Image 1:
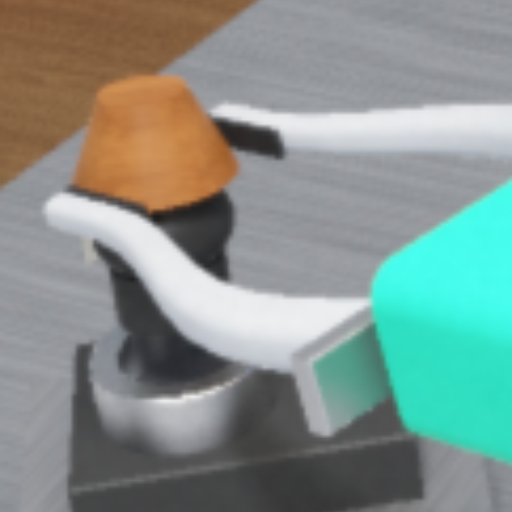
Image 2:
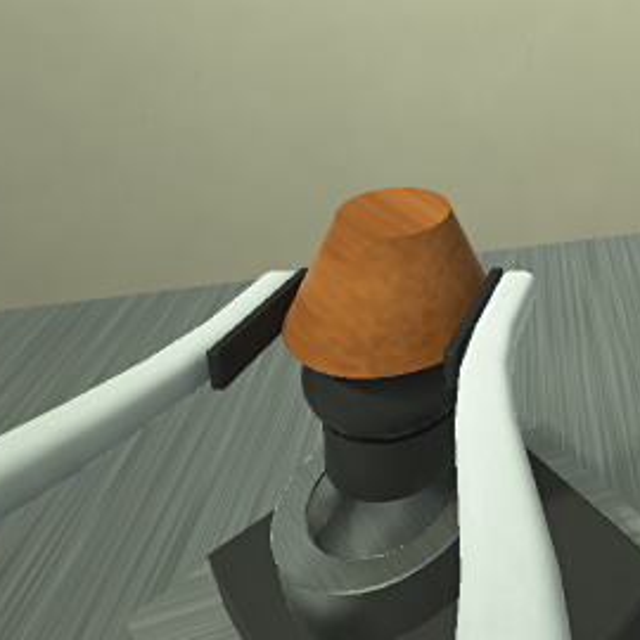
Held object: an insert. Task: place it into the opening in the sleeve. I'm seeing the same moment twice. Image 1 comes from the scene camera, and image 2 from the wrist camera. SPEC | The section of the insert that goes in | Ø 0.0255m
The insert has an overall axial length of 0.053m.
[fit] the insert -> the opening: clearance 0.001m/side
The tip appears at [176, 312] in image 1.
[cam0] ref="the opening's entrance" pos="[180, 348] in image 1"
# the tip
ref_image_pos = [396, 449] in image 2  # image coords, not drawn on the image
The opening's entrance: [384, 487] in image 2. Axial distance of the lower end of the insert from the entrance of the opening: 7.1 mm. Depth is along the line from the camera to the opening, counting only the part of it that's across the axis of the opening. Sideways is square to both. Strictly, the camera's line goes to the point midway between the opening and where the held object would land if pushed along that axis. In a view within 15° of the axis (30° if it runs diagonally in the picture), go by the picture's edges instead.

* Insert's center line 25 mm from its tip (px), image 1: [159, 209]
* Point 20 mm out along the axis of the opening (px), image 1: [166, 271]
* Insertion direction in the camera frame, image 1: [0.06, 0.90, 0.43]
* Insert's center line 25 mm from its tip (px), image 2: [395, 343]
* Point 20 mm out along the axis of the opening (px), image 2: [370, 411]
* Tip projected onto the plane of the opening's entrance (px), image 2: [401, 475]
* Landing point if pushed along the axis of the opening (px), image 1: [180, 339]

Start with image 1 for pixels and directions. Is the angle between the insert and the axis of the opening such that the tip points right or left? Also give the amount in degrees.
1.2° left

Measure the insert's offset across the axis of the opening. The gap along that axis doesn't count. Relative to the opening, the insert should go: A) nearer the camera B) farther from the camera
A

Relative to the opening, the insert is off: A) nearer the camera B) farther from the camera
B

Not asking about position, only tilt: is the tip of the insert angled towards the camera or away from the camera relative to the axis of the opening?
Towards

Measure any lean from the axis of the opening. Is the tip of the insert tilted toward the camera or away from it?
toward
